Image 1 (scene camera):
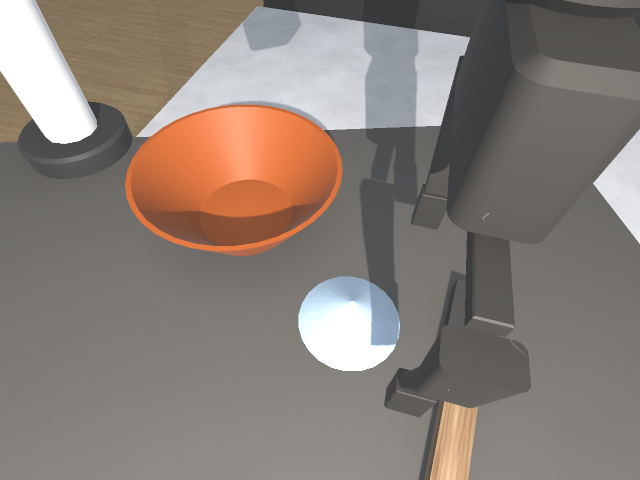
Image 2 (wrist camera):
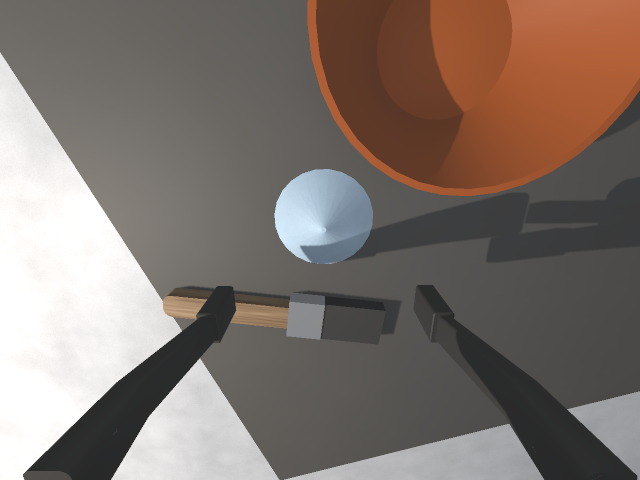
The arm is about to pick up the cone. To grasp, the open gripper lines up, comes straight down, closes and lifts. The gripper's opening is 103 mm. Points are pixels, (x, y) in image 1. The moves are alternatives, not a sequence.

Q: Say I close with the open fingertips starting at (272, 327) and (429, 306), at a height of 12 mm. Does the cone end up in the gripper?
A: No.

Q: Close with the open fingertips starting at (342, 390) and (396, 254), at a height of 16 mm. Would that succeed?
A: No

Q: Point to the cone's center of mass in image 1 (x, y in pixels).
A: (350, 315)
